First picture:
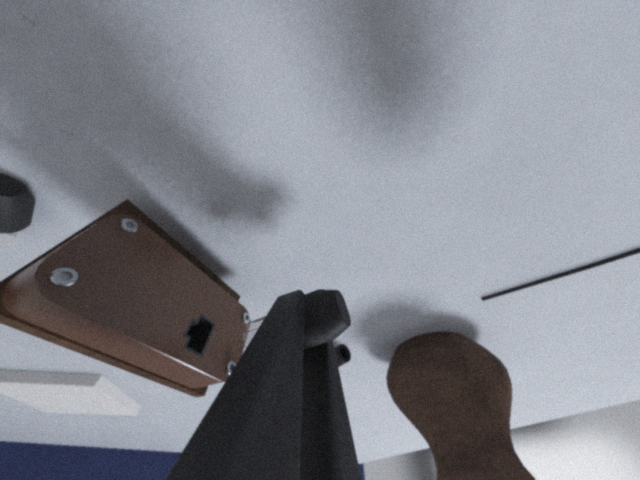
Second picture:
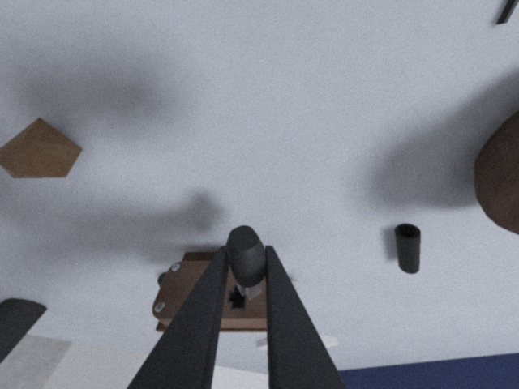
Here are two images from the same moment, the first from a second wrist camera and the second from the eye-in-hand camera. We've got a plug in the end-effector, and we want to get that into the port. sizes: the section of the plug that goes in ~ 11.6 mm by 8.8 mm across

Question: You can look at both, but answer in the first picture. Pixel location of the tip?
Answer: x=253, y=338

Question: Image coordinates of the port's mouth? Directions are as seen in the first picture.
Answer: x=201, y=334

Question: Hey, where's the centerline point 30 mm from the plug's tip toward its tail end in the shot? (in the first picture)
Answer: x=325, y=313

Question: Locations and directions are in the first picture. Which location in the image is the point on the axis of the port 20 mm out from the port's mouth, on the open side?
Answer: x=241, y=322

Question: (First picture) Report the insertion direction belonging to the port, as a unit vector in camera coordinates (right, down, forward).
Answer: [-0.90, 0.35, 0.27]

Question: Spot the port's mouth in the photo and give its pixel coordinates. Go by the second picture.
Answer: x=239, y=296

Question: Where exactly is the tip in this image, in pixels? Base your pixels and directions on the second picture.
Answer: x=249, y=286

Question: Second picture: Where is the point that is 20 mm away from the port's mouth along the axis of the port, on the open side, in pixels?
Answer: x=236, y=280

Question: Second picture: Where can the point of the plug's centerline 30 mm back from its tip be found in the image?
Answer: x=245, y=248

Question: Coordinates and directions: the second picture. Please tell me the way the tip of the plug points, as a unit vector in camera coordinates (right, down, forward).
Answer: [0.03, 0.82, 0.58]

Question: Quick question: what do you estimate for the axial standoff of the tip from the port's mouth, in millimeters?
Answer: 20.7 mm

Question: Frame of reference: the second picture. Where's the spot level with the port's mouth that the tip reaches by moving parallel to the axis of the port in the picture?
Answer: x=251, y=302

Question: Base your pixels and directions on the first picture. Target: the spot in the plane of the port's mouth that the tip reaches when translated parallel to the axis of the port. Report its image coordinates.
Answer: x=211, y=350

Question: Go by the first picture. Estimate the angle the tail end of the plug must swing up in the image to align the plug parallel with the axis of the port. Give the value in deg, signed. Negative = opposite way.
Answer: -3

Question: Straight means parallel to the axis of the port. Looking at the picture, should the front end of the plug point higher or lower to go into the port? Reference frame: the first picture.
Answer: higher

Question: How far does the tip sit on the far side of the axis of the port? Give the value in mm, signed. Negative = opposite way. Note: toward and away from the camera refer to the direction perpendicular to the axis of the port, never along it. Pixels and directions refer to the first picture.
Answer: +4.0

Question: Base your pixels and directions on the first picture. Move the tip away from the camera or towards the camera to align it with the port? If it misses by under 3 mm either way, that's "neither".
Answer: Towards

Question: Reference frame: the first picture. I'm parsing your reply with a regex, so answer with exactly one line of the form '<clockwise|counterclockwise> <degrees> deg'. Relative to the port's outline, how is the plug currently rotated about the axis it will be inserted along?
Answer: counterclockwise 32 deg

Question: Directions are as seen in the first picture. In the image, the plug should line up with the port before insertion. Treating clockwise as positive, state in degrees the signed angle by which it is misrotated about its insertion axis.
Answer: -32°

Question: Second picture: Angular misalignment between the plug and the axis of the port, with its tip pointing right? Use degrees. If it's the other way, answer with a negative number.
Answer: +1

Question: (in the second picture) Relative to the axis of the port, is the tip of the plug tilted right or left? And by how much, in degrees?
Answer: Right, 1°
